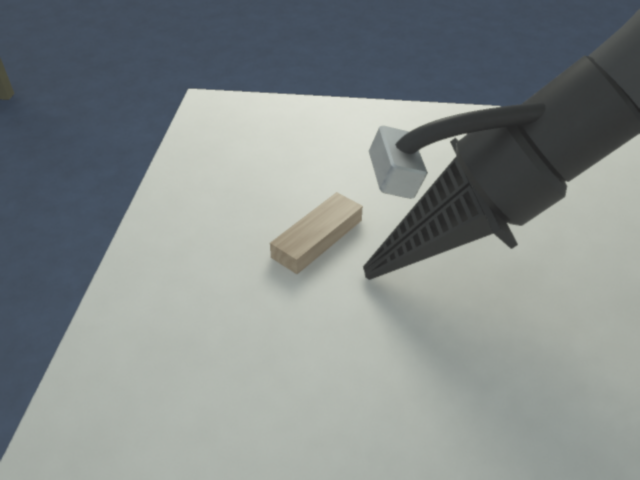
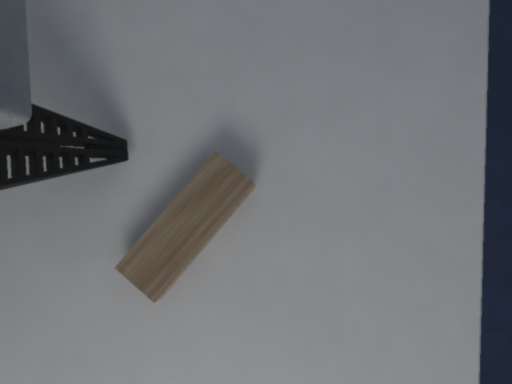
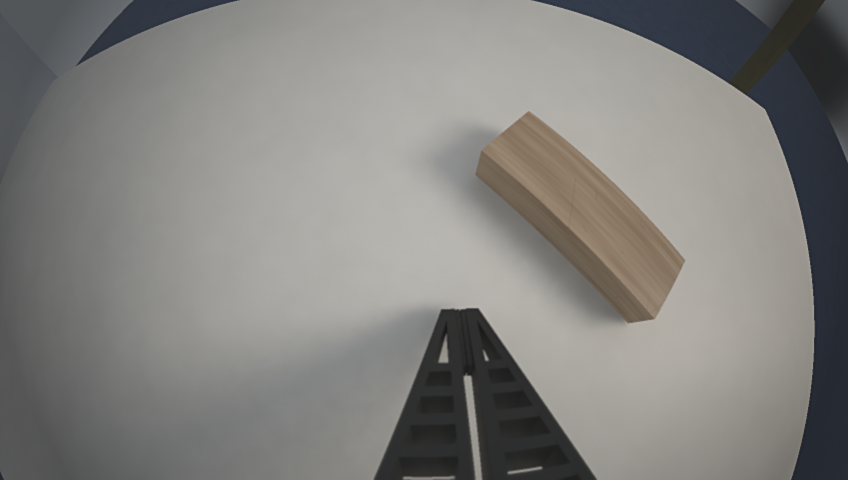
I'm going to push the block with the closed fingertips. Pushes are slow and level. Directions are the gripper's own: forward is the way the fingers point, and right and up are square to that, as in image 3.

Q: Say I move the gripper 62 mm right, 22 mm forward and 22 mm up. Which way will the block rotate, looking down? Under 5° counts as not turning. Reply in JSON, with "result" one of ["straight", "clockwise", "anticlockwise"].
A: {"result": "anticlockwise"}

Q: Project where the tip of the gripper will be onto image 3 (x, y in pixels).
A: [604, 225]
